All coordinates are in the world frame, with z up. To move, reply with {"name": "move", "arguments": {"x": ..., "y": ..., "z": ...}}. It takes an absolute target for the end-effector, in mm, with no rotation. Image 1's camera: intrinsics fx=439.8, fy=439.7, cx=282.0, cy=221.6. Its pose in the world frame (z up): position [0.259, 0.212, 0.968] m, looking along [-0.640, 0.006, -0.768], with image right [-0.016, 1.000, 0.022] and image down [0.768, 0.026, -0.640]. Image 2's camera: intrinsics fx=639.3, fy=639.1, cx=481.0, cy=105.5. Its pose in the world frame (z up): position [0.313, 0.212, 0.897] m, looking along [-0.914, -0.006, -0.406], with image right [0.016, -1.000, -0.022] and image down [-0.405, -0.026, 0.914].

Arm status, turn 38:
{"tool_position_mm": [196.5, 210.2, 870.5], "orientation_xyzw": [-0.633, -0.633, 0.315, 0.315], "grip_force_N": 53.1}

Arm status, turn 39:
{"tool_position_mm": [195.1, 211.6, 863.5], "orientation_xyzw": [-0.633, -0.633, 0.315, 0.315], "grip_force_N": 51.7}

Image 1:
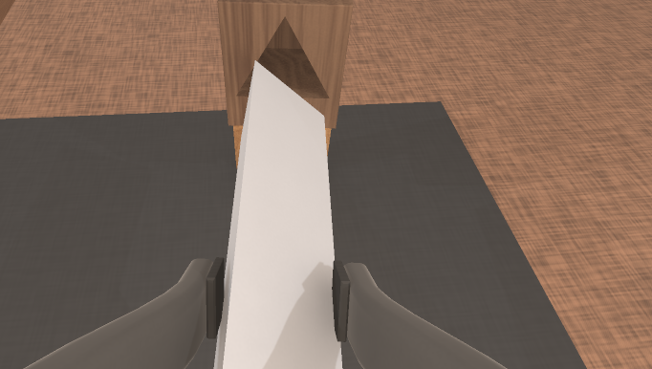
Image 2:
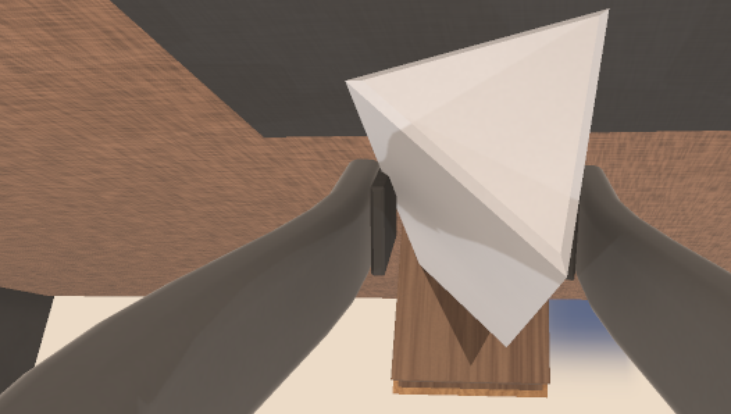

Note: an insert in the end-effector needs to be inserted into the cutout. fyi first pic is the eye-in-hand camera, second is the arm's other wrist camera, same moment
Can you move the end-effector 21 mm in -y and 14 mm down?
{"name": "move", "arguments": {"x": 195.1, "y": 190.6, "z": 849.5}}
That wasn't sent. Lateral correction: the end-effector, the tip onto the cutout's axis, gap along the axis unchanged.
{"name": "move", "arguments": {"x": 195.1, "y": 215.1, "z": 863.3}}
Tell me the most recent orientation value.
[-0.633, -0.633, 0.315, 0.315]
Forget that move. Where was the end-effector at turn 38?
[196.5, 210.2, 870.5]
